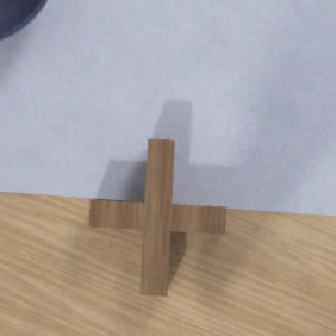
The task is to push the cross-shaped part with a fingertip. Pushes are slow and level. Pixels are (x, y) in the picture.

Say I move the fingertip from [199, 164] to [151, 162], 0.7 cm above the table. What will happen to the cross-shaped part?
It slides, and turns counterclockwise by about 25° (seen from above).
